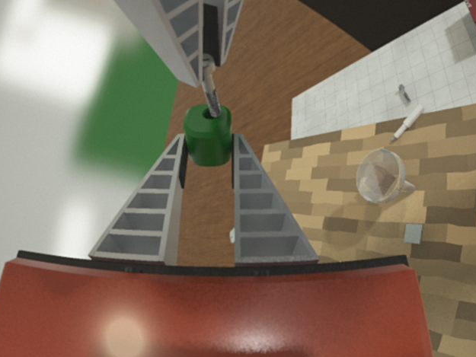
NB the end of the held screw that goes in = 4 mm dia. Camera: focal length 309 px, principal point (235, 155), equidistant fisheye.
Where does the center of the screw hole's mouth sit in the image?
(210, 113)

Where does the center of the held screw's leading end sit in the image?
(215, 113)

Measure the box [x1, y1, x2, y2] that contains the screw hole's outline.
[203, 108, 216, 118]

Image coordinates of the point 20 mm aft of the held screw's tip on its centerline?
(205, 74)

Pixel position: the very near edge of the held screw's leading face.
(216, 117)

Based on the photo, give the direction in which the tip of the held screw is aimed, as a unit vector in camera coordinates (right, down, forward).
[0.13, 0.53, 0.84]

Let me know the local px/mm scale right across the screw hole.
2.7

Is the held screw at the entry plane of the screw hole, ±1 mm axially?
Yes

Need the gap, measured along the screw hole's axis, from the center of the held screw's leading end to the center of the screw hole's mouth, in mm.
0.4 mm

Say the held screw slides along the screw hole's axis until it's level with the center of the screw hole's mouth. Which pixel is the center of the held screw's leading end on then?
(215, 113)

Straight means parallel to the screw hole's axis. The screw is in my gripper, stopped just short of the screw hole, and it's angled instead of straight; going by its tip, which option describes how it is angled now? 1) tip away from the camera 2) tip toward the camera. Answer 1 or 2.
1

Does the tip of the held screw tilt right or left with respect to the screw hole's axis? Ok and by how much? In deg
Right, 7.2°

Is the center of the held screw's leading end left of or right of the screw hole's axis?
Right

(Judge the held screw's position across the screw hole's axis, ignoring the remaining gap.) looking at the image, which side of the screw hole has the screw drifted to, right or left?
right

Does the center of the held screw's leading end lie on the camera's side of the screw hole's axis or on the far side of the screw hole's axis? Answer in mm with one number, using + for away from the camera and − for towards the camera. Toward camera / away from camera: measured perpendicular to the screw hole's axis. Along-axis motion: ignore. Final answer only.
-0.5

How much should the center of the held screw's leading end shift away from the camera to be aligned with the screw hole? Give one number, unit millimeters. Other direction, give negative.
0.5
